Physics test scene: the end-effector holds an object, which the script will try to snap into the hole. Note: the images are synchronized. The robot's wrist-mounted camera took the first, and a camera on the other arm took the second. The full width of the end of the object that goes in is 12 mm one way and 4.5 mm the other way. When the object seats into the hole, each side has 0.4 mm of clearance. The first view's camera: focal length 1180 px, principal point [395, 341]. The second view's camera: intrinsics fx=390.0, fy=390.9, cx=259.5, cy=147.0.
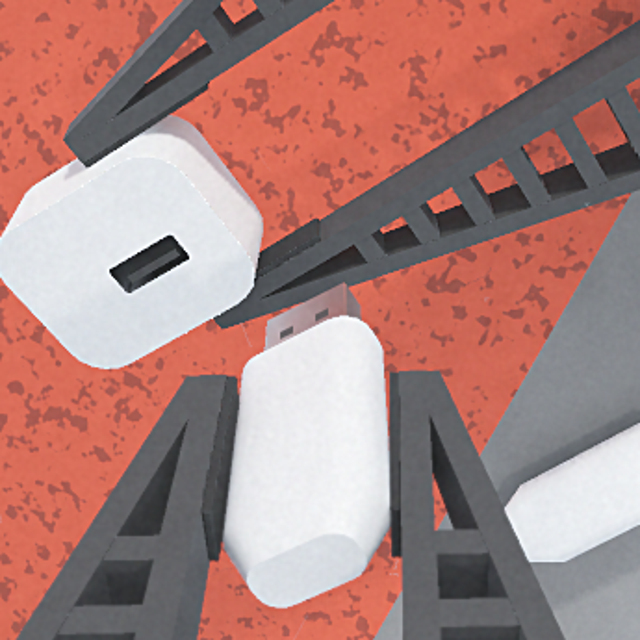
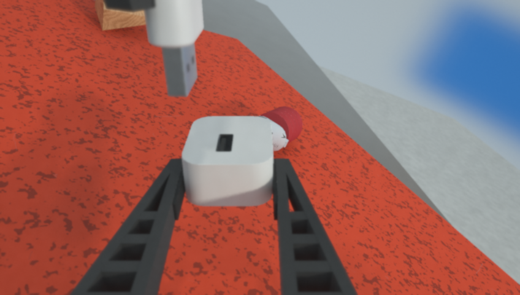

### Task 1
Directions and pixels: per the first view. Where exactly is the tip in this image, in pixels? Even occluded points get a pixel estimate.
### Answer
[313, 313]
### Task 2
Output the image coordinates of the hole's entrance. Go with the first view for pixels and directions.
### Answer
[149, 264]
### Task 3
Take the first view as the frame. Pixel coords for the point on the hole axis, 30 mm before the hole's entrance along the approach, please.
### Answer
[112, 373]
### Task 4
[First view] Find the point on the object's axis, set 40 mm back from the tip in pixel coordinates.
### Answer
[308, 512]
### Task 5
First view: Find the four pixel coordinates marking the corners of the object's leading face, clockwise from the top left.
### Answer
[266, 320], [344, 281], [361, 306], [283, 345]
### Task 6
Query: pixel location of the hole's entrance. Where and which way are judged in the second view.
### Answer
[225, 142]
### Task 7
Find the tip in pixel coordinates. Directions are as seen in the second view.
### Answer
[183, 86]
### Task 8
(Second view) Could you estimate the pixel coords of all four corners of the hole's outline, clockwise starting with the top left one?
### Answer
[219, 134], [233, 134], [231, 151], [215, 151]
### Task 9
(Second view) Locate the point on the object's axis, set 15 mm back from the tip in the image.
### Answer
[176, 22]
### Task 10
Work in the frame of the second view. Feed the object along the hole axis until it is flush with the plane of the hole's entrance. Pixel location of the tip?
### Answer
[193, 192]
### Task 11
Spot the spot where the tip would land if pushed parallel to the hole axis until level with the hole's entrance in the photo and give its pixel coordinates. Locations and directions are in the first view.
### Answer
[324, 207]
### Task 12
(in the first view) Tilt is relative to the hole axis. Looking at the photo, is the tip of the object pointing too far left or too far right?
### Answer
It's pointing too far left.
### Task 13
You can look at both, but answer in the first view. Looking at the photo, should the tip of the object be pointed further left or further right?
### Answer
It should be pointed further right.
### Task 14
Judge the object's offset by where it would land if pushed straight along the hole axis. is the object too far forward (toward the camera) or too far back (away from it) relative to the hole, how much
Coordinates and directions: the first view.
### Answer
too far forward, 17.0 mm
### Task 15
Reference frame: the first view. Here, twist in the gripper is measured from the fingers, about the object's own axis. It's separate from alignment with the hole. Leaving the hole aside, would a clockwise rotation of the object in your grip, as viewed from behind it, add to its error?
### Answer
No
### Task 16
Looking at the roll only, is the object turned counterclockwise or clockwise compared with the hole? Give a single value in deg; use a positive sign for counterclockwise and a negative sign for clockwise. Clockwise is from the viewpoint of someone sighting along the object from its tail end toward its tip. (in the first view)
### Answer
-3.3
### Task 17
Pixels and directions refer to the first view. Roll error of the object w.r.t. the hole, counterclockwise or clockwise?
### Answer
Clockwise
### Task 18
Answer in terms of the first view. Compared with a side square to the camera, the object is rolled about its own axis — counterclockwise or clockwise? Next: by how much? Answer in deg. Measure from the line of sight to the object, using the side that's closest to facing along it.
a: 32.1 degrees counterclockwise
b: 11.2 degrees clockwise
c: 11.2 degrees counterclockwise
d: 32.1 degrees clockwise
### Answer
a
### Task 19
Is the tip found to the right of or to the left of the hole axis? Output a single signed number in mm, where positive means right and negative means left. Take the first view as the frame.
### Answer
24.4
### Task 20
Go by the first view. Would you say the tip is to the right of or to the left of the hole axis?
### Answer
Right
